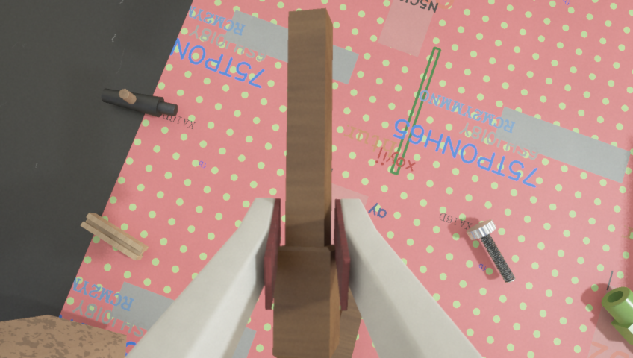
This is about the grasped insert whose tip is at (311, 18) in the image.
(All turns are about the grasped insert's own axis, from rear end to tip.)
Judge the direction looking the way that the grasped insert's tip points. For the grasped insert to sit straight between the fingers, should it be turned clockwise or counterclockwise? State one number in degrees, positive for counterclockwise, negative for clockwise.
-14
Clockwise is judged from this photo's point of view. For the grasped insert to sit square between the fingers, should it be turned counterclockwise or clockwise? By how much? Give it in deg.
14 deg clockwise
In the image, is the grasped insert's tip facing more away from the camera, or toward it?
Away
